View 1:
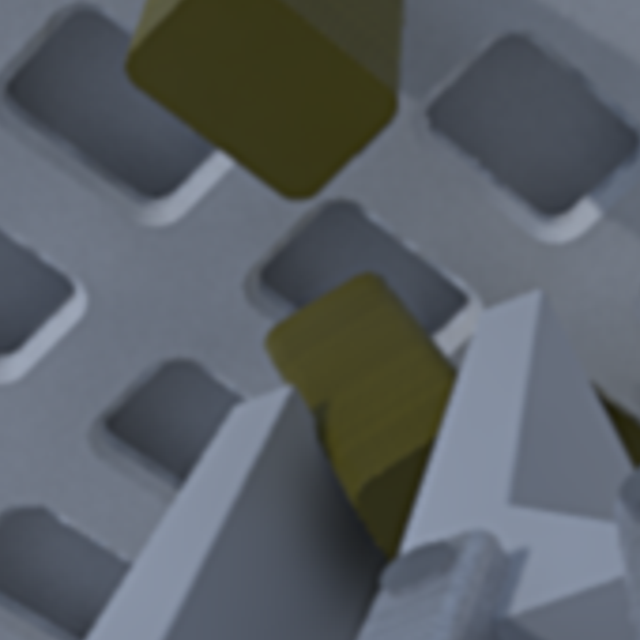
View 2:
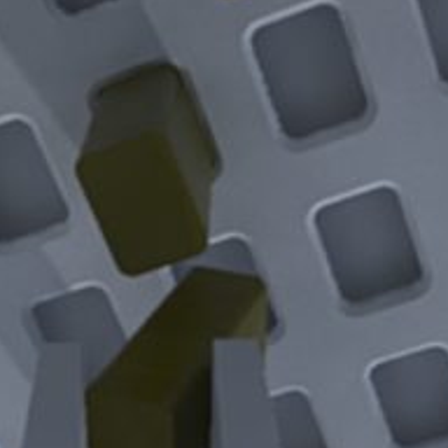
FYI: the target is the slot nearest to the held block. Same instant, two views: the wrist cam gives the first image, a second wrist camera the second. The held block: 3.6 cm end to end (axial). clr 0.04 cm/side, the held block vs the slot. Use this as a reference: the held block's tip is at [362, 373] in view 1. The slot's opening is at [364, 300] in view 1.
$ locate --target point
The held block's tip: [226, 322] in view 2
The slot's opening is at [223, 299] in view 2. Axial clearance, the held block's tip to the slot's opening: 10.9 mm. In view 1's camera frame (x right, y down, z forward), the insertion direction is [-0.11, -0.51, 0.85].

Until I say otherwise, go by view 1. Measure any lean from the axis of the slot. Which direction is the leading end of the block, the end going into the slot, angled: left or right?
left

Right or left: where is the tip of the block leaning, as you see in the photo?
left

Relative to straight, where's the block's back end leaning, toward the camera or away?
It's leaning toward the camera.

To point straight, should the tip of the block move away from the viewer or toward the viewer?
toward

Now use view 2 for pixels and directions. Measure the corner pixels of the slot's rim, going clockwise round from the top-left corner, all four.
[163, 262], [243, 235], [282, 335], [204, 360]

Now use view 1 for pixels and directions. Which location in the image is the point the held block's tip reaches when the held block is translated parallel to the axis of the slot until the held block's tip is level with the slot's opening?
[367, 312]

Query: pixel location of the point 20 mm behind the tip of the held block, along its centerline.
[417, 454]

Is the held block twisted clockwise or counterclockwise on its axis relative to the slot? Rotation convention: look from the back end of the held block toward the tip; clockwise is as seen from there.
clockwise

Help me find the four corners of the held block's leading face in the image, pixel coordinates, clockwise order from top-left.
[255, 336], [375, 262], [463, 409], [349, 481]

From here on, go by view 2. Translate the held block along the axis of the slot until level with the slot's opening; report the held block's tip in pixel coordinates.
[226, 291]

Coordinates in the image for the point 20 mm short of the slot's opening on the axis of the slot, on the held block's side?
[222, 358]

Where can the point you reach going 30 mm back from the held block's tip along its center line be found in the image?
[147, 429]

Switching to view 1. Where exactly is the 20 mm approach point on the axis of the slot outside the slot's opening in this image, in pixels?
[355, 417]
